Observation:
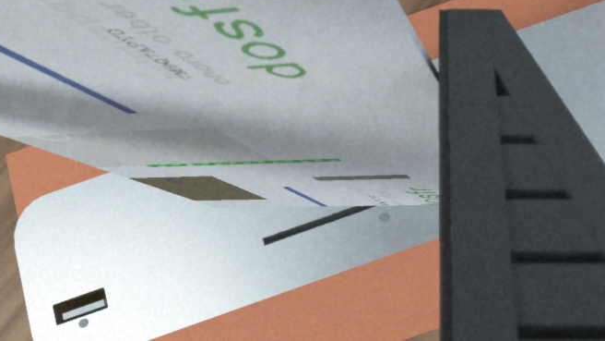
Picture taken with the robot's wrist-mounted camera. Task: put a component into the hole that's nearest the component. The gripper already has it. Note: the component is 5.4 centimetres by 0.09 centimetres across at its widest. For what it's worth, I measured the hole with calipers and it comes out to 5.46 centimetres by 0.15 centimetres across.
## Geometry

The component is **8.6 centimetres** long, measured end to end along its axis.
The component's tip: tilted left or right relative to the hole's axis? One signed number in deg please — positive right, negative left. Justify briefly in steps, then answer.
Tip at (354, 203)
50 mm back along its center line: (174, 102)
If it were straight, that would be at (254, 207)
The difference has a component of 95.8 px left
At about 10.4 px/mm, that's 95.8 / 10.4 = 9.2 mm
Its tail end leans asin(9.2 / 50) = 11° that way, so its tip points right
Answer: 11
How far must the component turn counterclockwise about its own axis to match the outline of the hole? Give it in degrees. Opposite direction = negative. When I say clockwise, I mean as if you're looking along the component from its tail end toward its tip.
19
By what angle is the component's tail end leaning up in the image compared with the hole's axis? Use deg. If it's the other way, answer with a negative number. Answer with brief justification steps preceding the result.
Tip at (354, 203)
50 mm back along its center line: (174, 102)
If it were straight, that would be at (254, 207)
The difference has a component of 106.4 px up in the image
At about 10.66 px/mm, that's 106.4 / 10.66 = 10.0 mm
Its tail end leans asin(10.0 / 50) = 12° that way, so its tip points down in the image
Answer: 12
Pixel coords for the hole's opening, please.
(378, 201)
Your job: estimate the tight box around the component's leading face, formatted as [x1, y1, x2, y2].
[222, 198, 501, 207]
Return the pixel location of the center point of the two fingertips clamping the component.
(121, 42)
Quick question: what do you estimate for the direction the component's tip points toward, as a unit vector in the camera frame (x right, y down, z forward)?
[0.23, 0.37, 0.90]
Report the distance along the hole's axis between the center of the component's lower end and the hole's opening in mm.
Unclear from nearly end-on: about 18 to 33 mm. A side view would help.
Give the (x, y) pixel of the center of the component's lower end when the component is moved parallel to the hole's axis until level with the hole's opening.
(378, 202)
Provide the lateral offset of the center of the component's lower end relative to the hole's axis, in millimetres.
0.2
